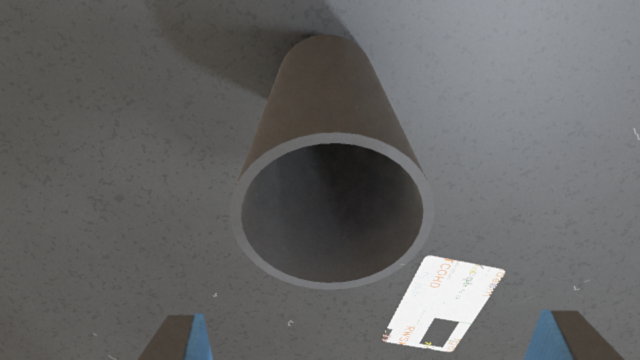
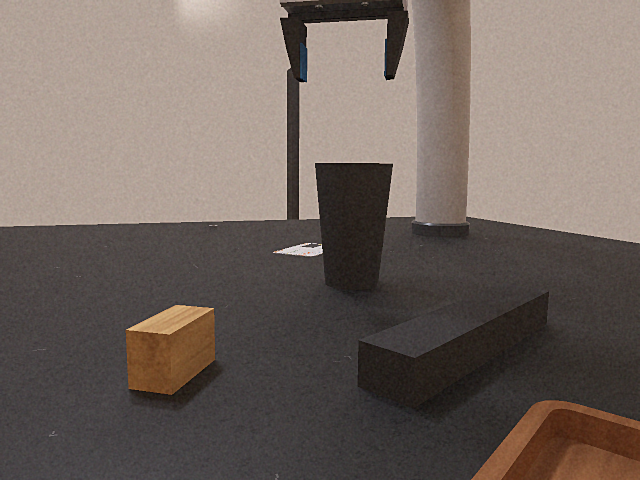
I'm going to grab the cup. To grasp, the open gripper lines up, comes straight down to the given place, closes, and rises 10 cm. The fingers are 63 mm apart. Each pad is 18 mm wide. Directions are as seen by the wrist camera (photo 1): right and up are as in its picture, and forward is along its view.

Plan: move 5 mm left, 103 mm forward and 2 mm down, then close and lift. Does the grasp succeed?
No.

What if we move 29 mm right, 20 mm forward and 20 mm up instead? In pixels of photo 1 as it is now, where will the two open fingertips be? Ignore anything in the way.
[349, 232] and [618, 229]

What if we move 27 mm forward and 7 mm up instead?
[232, 279] and [486, 276]
